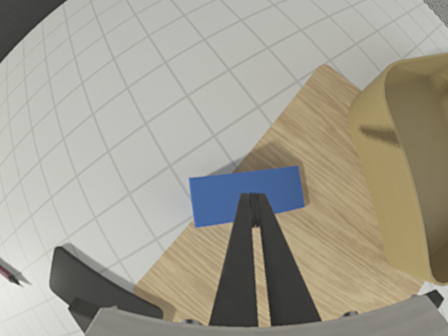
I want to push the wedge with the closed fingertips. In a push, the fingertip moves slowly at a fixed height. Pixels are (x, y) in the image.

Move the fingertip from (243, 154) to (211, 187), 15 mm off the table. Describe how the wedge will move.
It slides, and turns counterclockwise by about 20° (seen from above).
